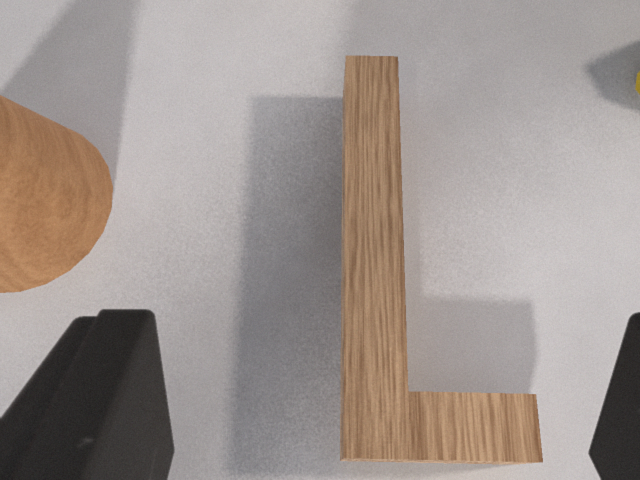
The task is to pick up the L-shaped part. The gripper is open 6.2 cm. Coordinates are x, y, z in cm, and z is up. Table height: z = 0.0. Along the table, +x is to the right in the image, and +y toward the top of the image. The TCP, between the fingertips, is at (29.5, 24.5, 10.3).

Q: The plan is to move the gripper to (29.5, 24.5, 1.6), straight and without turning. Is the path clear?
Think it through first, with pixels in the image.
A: Path of the gripper's tip: (386, 386) to (352, 431)
Height above the table: 10.3 cm to 1.6 cm
After 7.1 cm, a finger hits the L-shaped part at (512, 460).
Answer: No
